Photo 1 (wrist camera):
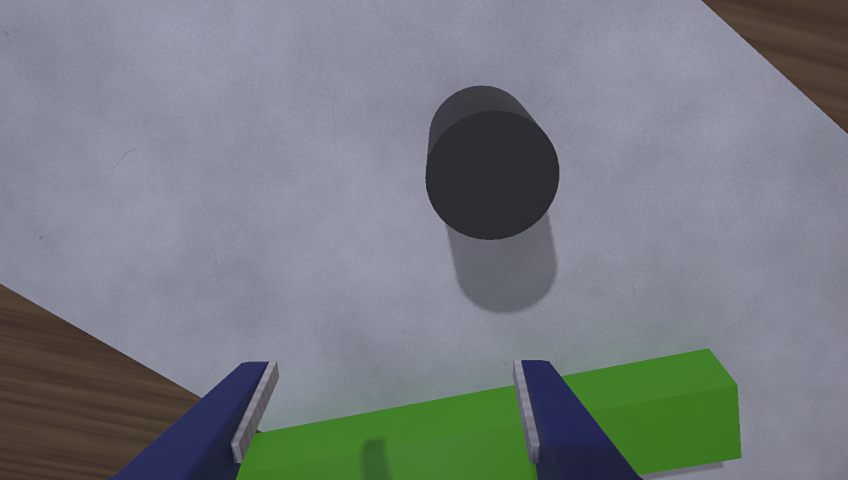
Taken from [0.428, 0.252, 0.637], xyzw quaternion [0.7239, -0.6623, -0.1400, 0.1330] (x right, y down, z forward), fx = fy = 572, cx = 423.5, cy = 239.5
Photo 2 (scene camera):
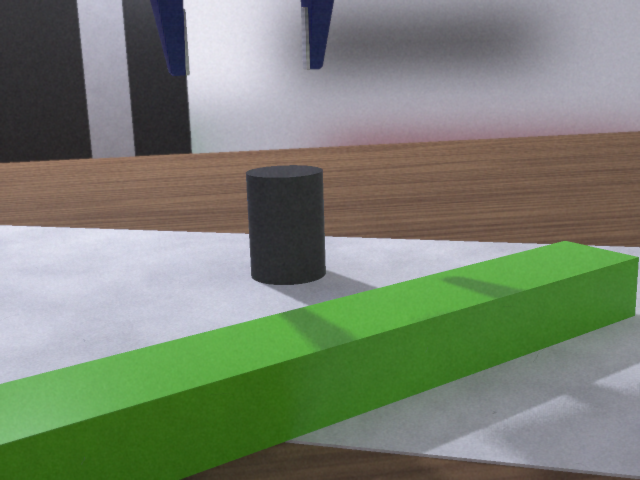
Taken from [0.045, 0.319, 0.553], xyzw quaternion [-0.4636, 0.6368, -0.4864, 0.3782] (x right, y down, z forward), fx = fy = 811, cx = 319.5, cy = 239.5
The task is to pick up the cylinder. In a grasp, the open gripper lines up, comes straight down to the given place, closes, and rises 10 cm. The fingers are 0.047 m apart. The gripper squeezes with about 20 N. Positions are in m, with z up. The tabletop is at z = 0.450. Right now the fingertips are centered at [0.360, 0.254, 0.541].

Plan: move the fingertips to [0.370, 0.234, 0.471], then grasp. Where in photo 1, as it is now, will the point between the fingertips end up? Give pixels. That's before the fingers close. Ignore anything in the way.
[478, 213]

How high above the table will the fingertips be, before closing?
0.021 m

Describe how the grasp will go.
It slips out as the fingers close.

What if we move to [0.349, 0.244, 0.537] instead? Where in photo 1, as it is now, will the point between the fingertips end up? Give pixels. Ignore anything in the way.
[443, 406]

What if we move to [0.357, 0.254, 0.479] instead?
[411, 256]

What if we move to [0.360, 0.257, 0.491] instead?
[397, 262]

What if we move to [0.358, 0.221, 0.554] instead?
[572, 434]

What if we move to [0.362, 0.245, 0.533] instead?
[441, 340]

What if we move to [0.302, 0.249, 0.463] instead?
[415, 378]

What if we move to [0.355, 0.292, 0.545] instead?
[201, 384]

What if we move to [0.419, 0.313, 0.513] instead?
[141, 26]
